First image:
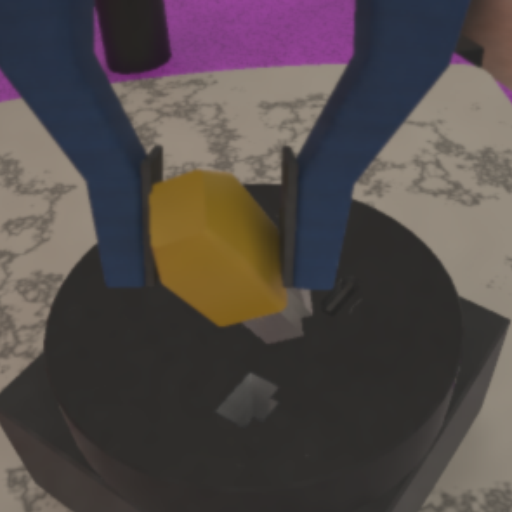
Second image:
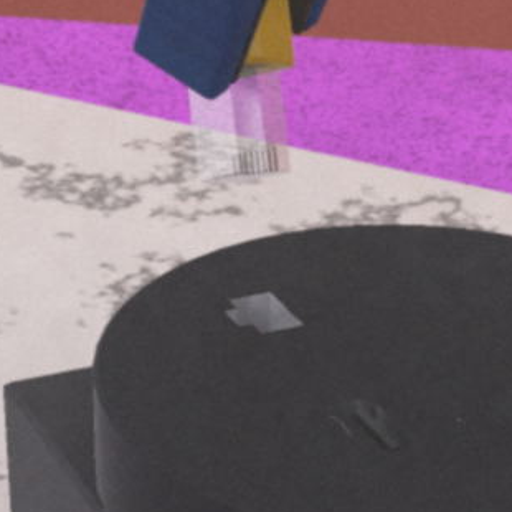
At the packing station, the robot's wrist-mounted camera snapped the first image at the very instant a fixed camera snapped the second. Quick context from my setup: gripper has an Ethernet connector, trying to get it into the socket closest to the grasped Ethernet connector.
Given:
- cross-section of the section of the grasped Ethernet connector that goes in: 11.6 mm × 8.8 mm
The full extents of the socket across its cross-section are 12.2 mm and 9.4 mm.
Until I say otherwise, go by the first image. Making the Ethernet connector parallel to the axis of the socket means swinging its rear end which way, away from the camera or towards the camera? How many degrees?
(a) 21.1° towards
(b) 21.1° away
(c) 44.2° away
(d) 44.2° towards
b

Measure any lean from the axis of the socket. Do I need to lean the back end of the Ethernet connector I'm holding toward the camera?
No.

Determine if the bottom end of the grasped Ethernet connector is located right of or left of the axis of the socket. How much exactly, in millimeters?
Right, 7.7 mm

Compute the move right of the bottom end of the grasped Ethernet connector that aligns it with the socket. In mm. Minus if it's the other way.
-7.7

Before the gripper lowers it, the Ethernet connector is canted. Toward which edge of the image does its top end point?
Left

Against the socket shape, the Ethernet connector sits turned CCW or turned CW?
CCW
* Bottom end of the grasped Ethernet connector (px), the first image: (282,310)
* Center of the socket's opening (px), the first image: (247,399)
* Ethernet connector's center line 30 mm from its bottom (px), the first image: (205,234)
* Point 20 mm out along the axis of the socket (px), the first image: (240,332)
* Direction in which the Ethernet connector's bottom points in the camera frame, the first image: [0.41, 0.20, 0.89]
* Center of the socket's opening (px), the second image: (265,312)
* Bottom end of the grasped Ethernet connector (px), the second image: (245,177)
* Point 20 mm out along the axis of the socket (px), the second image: (268,192)
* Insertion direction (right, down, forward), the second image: [-0.04, 0.84, 0.53]
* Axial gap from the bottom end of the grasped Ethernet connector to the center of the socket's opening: 25.2 mm
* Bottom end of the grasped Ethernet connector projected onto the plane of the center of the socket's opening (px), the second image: (242,332)
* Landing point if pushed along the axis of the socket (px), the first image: (284,397)

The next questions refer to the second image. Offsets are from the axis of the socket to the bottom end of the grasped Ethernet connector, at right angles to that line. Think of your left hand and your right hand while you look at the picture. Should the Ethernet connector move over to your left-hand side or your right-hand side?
It should move over to the right-hand side.

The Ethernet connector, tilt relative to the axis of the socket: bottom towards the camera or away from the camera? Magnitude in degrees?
Towards, 28.4°

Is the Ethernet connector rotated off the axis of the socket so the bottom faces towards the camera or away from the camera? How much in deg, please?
Towards, 28.4°
